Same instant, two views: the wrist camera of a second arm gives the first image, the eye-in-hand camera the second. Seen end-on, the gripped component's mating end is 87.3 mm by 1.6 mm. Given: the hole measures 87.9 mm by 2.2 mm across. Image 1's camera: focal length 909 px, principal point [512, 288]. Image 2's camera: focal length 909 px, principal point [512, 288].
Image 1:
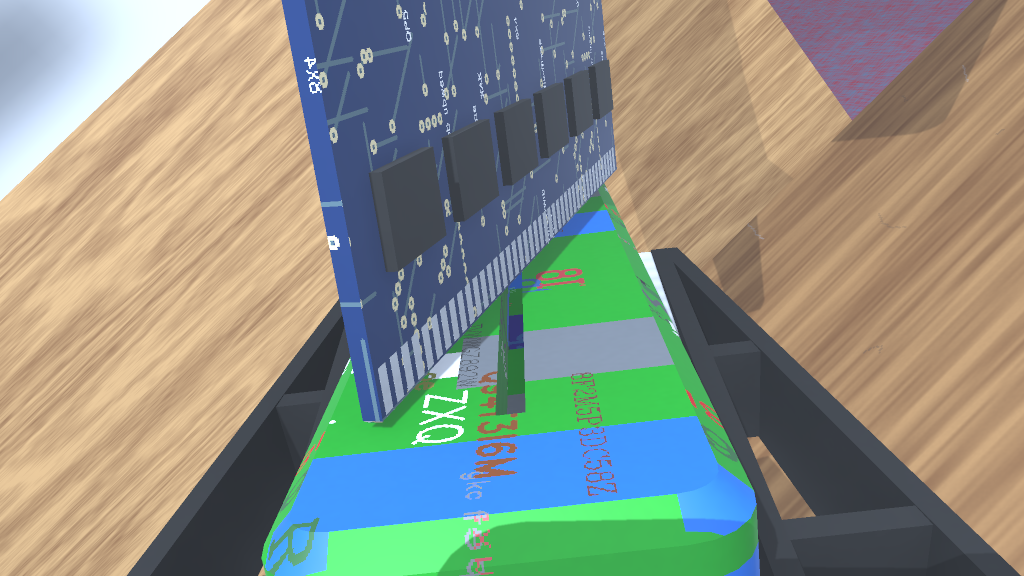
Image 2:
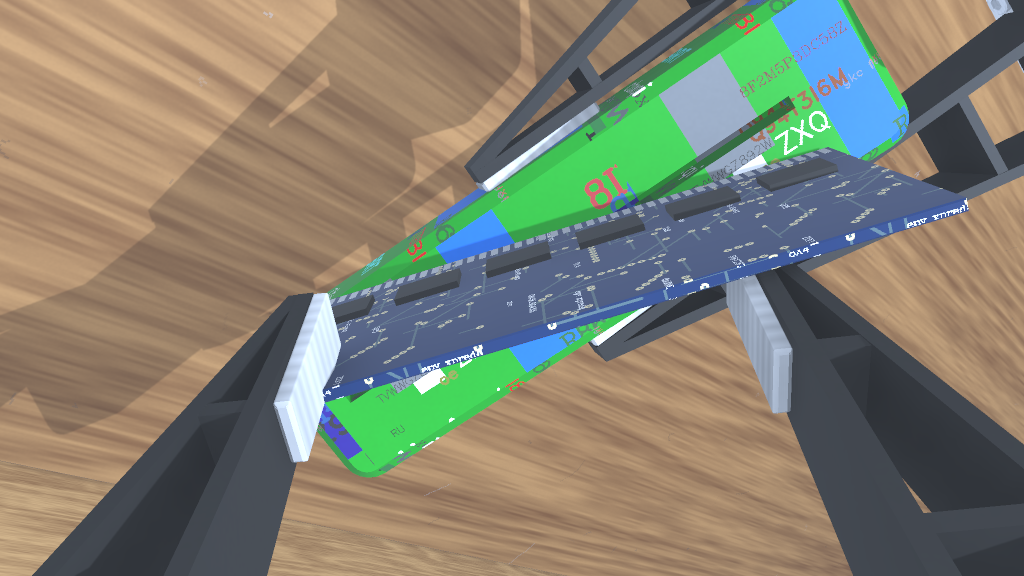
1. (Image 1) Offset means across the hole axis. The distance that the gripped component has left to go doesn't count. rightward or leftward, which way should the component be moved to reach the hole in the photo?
leftward

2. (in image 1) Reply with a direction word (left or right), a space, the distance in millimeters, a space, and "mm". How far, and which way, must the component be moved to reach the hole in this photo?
left 3.0 mm

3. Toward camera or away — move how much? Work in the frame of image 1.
3.1 mm away from the camera.

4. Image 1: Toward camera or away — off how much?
3.1 mm toward the camera.

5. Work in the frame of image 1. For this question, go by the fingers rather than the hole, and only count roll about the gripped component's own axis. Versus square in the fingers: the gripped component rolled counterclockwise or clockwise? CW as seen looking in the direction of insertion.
Counterclockwise

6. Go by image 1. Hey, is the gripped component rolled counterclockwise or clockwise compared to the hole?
Clockwise

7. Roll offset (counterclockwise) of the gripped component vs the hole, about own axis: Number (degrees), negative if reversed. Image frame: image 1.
-17.2
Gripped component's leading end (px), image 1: [537, 249]
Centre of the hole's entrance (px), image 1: [512, 252]
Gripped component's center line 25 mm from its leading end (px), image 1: [510, 25]
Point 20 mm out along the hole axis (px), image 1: [489, 81]
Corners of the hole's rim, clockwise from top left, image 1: [506, 184], [519, 182], [525, 403], [495, 406]
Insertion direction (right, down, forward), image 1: [0.13, 0.95, 0.30]
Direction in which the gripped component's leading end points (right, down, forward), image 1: [0.13, 0.95, 0.30]
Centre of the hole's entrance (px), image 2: [559, 256]
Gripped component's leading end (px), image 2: [564, 232]
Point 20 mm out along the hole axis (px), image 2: [567, 290]
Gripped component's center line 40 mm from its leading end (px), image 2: [584, 304]
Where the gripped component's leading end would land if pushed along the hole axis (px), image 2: [564, 231]
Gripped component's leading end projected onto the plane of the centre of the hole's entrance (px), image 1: [538, 256]

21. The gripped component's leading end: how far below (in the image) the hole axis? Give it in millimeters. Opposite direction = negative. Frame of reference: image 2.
-4.2
